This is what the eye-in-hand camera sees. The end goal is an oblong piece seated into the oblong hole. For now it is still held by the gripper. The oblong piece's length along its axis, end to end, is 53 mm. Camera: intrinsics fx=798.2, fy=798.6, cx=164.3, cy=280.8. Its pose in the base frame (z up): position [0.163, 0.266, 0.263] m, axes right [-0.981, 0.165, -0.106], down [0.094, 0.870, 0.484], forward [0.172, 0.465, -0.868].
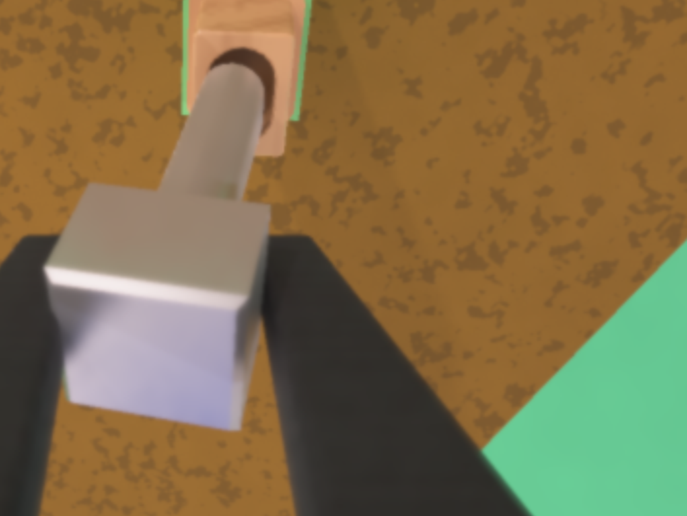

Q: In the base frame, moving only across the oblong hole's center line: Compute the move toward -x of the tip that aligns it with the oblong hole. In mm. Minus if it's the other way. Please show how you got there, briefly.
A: Move to the right ≈ 1.0 mm, along [-0.98, 0.20, 0.00]
Move away from the viewer ≈ 0.0 mm, along [0.20, 0.97, -0.13]
x: 1.0 × -0.98 + 0.0 × 0.2 = -1.0 mm
Answer: 1.0
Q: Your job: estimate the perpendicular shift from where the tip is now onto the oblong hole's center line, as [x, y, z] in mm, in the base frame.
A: [-1.0, 0.2, 0.0]
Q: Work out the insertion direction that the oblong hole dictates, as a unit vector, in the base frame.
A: [-0.02, -0.13, -0.99]
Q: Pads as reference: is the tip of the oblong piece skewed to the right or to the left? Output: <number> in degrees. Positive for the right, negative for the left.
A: 13
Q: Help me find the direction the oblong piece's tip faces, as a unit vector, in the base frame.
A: [-0.17, -0.20, -0.97]
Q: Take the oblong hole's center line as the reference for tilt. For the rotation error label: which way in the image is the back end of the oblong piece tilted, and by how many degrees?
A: Left, 7°
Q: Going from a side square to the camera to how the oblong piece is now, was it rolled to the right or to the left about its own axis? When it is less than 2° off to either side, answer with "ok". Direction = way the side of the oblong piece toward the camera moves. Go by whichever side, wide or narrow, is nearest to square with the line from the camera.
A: left
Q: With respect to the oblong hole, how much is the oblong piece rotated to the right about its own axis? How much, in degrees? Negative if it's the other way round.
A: 0
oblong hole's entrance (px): [240, 97]
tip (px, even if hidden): [233, 104]
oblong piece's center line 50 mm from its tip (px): [152, 339]
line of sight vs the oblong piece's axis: 31°
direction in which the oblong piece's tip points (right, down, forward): [0.23, -0.66, 0.72]
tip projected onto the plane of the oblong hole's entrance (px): [233, 97]
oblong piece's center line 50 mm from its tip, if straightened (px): [214, 311]
